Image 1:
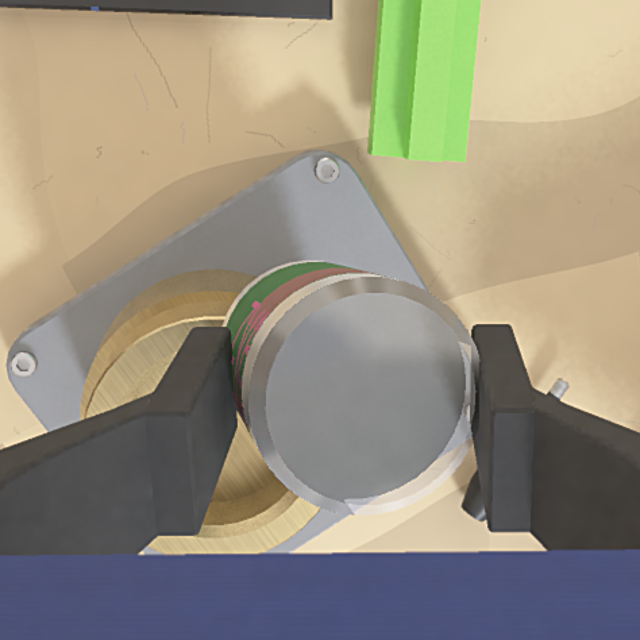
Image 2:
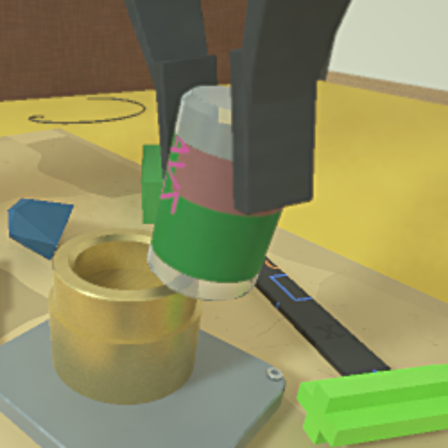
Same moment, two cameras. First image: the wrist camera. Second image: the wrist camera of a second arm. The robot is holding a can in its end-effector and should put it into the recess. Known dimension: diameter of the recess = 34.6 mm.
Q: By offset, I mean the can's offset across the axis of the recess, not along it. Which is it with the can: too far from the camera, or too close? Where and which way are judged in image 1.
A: Too close to the camera, 16 mm.

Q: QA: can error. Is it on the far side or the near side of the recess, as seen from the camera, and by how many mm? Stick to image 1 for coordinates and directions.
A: Near side, 16 mm

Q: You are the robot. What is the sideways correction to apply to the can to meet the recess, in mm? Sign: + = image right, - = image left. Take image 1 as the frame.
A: -19 mm

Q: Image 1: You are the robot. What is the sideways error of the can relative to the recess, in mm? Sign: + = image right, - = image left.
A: +19 mm

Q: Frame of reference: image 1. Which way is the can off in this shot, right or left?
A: It's off to the right.

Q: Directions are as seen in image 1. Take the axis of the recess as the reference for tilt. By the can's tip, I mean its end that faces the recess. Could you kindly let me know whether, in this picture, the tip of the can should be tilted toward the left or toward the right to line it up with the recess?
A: The tip should be tilted toward the right.

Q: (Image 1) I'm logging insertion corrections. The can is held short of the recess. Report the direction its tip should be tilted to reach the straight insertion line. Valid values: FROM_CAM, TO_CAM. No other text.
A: TO_CAM

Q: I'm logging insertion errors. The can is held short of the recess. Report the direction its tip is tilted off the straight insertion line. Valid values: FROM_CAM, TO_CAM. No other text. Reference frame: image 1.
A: FROM_CAM
